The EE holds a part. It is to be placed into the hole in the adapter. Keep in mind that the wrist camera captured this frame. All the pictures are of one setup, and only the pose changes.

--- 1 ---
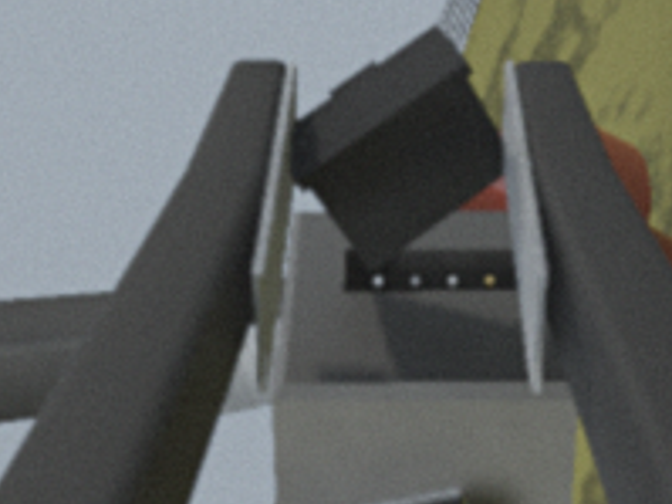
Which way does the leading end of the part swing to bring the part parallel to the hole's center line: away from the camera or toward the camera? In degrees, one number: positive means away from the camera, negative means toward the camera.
-18.8
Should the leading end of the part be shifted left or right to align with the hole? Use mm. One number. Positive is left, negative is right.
0
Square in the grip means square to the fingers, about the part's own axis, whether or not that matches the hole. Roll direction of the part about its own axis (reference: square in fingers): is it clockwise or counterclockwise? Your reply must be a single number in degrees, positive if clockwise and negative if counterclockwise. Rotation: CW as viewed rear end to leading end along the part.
-27.4
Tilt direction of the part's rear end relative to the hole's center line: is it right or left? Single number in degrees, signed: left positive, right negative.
21.7
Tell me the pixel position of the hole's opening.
(434, 269)
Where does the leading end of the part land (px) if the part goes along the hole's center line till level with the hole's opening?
(432, 254)

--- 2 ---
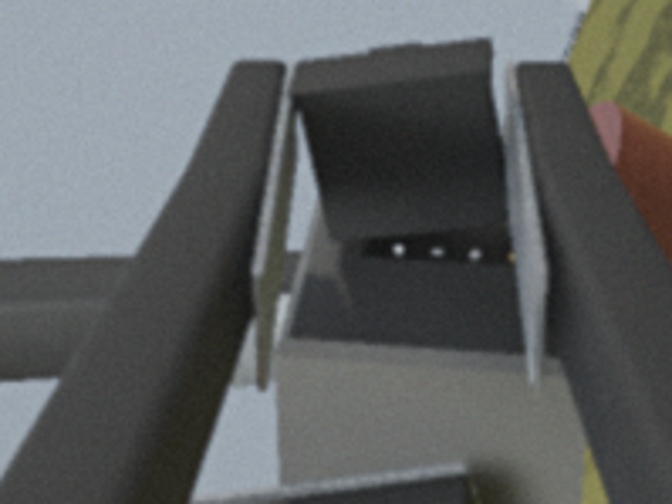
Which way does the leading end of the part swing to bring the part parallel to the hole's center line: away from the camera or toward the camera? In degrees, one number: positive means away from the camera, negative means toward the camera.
0.7
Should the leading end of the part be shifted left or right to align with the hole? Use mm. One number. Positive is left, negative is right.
-4
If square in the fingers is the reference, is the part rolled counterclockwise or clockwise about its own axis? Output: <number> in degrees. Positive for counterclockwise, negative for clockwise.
-5.6
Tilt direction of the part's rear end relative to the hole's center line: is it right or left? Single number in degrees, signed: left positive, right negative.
11.1
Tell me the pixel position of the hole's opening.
(456, 241)
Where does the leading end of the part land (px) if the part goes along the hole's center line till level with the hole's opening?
(422, 238)

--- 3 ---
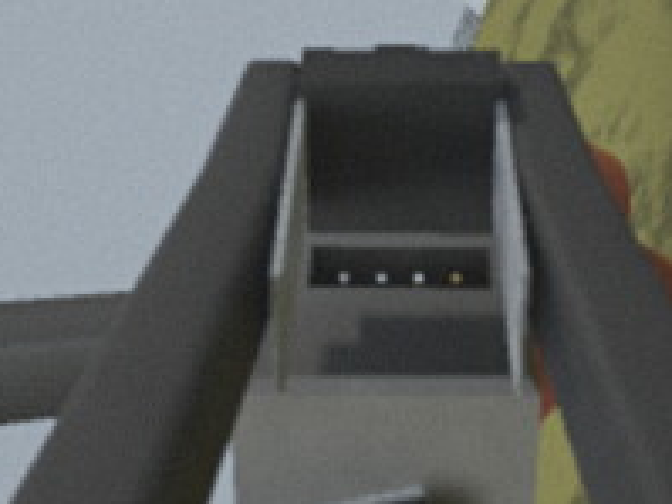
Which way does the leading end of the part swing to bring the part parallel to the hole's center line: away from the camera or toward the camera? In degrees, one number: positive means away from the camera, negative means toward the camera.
0.0
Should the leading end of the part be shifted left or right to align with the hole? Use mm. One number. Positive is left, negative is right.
0
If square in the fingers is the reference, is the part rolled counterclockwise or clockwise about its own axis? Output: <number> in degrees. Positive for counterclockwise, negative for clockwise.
0.0
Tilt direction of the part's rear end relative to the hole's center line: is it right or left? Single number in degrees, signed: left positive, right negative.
-0.1
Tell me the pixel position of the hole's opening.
(400, 266)
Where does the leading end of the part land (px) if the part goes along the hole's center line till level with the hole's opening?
(400, 266)

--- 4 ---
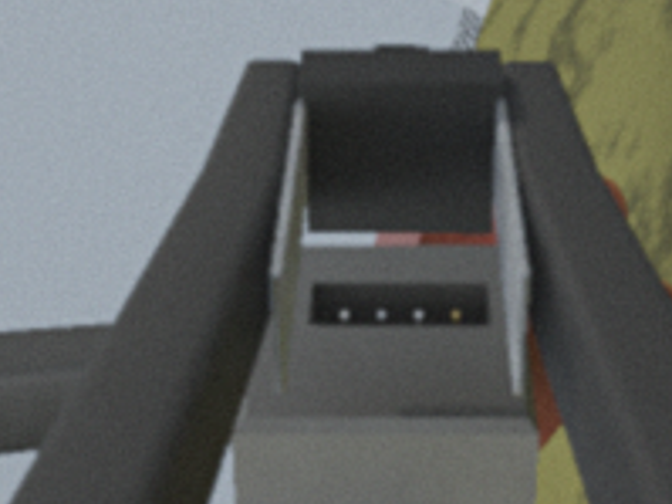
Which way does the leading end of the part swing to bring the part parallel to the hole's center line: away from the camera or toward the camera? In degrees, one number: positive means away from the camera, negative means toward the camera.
0.0
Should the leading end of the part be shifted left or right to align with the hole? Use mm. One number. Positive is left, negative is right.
0
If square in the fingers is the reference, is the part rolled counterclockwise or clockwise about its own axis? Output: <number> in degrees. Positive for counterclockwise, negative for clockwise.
0.0
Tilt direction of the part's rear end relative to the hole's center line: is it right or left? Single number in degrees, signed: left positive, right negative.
0.0
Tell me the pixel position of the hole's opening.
(400, 303)
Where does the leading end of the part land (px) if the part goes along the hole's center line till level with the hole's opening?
(400, 303)

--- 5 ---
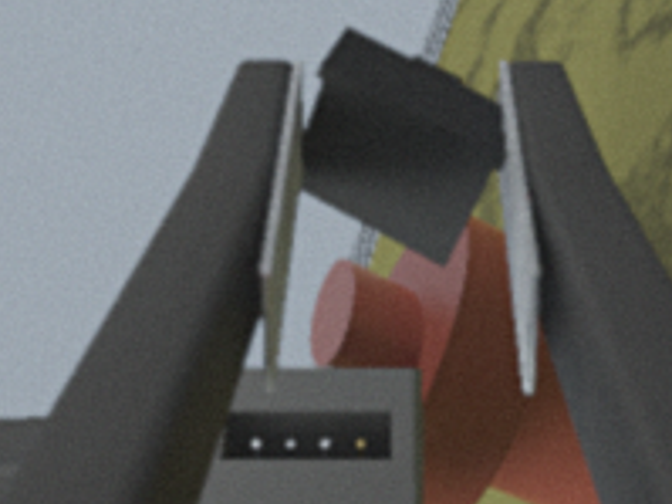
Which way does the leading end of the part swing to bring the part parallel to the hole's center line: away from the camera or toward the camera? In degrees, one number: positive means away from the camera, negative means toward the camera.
-12.0
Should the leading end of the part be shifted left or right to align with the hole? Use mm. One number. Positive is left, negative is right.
8
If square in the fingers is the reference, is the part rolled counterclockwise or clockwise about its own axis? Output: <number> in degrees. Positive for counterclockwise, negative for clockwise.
-21.7
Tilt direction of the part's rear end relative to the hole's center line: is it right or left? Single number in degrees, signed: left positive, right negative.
-15.8
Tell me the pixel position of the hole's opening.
(307, 434)
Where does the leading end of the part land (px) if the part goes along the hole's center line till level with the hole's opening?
(375, 424)

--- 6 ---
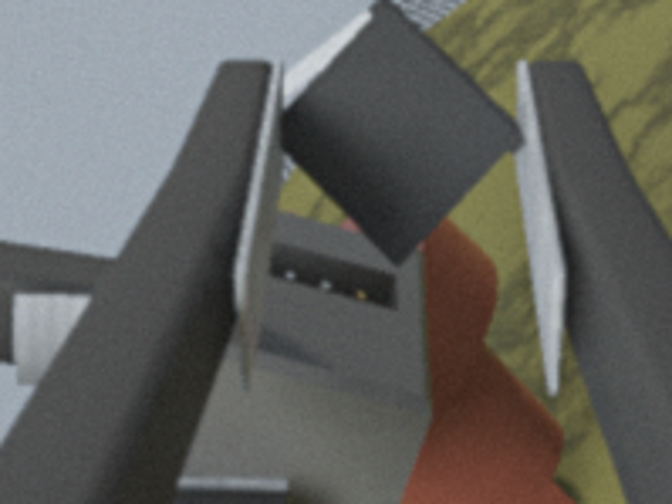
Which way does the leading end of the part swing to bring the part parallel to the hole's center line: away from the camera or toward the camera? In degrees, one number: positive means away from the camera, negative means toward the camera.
13.1
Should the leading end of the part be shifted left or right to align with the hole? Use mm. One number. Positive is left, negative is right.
0
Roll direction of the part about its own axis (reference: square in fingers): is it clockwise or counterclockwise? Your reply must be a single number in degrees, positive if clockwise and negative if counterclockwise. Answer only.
11.1
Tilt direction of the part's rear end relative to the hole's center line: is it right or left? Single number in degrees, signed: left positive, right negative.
-24.2
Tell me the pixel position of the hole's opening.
(312, 269)
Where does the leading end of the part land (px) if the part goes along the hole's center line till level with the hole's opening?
(301, 293)
